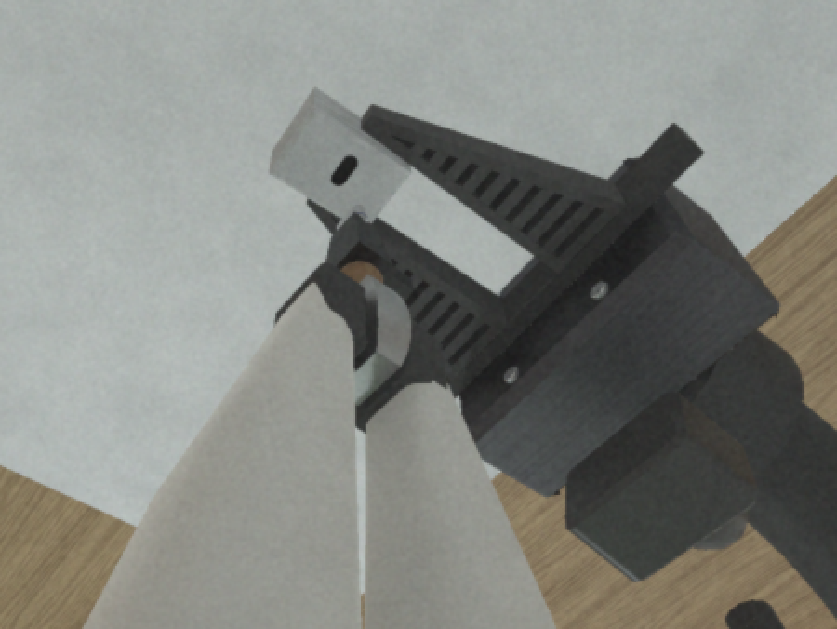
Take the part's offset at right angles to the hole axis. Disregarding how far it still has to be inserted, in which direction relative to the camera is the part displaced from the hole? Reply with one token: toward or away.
away
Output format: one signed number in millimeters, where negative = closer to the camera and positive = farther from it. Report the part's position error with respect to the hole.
1.1
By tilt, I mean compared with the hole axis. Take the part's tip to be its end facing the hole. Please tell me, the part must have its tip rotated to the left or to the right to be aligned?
To the right.
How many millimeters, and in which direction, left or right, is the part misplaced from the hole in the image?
1.3 mm, right
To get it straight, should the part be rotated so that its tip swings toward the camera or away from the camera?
Away from the camera
